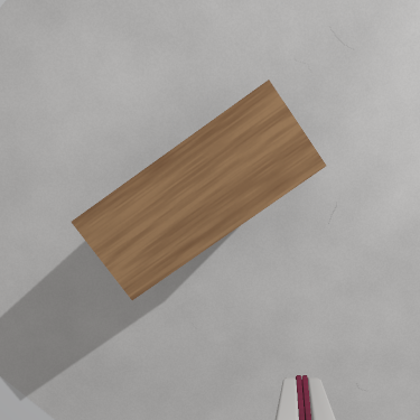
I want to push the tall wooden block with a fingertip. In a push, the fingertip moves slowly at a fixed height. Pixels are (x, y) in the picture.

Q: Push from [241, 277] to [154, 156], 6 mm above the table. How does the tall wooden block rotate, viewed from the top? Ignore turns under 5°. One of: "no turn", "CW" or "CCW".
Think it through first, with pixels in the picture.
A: In the picture, it goes mostly up.
The center of mass is at [210, 185]. Projected to the push's height, it's at [217, 180].
The push's line passes left of the center of mass.
Pushing up, left of the center of mass, turns it clockwise.
Answer: CW
